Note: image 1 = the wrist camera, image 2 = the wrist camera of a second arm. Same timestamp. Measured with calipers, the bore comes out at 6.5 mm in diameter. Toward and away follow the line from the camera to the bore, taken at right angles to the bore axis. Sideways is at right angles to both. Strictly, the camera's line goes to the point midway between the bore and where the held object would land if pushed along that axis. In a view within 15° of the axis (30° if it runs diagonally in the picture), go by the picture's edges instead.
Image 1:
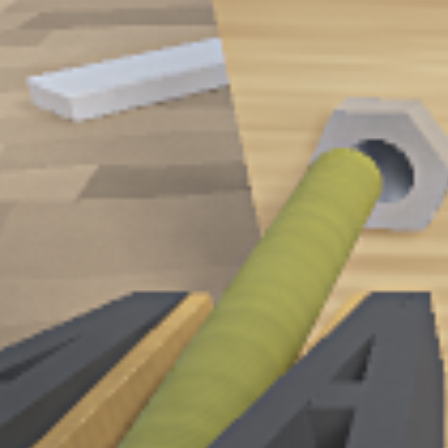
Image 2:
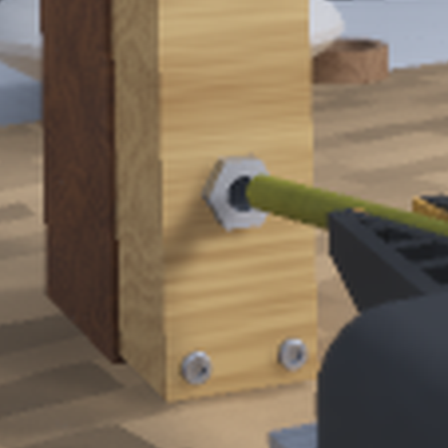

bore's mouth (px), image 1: (379, 171)
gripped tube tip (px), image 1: (345, 181)
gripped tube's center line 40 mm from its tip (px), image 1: (232, 372)
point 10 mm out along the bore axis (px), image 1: (343, 211)
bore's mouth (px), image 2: (244, 194)
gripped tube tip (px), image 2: (261, 192)
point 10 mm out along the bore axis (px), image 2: (265, 207)
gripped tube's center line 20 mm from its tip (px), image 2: (325, 210)
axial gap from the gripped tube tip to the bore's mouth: 8 mm
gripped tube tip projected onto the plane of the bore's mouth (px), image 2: (243, 182)
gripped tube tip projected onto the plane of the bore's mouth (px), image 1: (375, 149)
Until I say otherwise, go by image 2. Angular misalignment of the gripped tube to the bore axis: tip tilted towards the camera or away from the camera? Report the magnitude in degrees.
towards, 6 degrees
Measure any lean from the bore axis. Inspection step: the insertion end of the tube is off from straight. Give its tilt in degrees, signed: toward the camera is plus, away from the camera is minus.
6°
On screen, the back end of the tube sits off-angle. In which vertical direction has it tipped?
Up
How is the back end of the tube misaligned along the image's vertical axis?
Tilted up
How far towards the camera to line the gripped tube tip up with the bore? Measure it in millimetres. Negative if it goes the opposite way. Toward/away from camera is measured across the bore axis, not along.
-1
